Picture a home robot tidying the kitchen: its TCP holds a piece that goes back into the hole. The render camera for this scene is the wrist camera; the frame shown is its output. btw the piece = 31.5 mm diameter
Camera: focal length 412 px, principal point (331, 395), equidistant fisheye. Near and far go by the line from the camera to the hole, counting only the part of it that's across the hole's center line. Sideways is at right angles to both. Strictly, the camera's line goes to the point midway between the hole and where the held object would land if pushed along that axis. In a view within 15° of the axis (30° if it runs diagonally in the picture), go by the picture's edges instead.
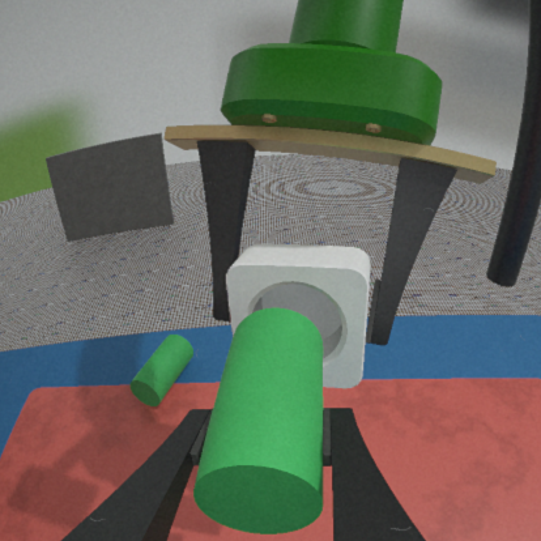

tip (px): (277, 346)
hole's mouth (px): (295, 329)
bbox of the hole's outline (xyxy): [250, 286, 341, 367]
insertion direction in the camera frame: [0.10, -0.63, 0.77]
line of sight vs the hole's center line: 32 degrees
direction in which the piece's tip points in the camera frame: [-0.02, -0.69, 0.73]
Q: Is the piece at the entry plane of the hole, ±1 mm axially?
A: no
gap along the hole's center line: 6.8 mm
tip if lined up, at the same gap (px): (291, 339)
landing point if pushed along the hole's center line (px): (281, 336)
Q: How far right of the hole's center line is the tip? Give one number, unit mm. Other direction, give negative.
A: -3.6
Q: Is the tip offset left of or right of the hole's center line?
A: left
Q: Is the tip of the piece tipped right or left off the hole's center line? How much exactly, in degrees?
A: 8 degrees left
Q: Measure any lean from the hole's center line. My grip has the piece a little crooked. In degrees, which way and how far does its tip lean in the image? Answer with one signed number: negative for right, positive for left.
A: 8°
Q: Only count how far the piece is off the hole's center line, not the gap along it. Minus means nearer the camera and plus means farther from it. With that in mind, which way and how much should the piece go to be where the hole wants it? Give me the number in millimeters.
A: -4.9 mm
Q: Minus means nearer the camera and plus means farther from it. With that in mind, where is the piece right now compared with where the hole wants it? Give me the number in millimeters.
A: +4.9 mm
